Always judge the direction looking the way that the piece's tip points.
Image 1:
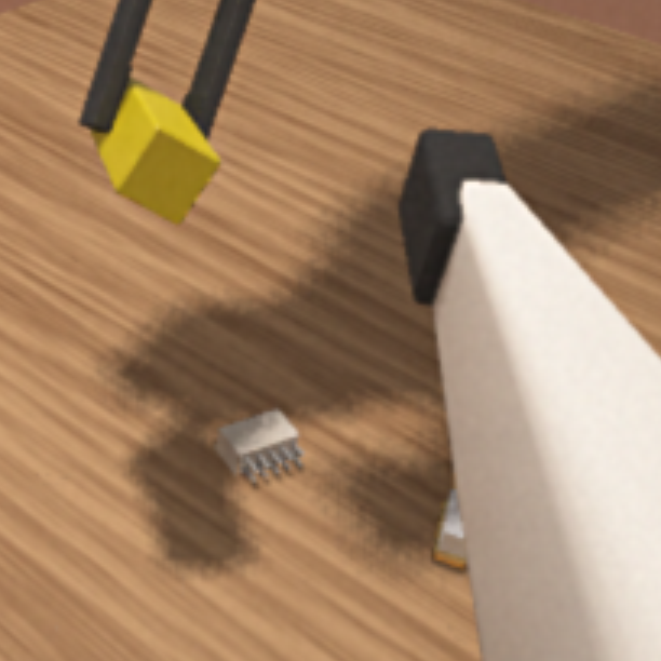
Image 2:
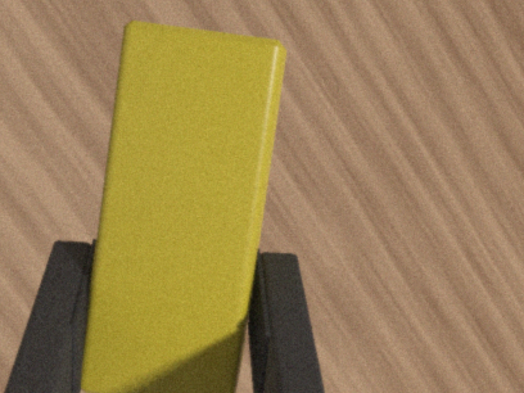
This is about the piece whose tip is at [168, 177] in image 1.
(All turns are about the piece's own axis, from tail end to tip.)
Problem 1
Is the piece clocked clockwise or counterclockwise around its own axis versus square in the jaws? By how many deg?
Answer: counterclockwise, 8.2°
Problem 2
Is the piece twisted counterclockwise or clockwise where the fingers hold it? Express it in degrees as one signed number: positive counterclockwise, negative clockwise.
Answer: 8.2
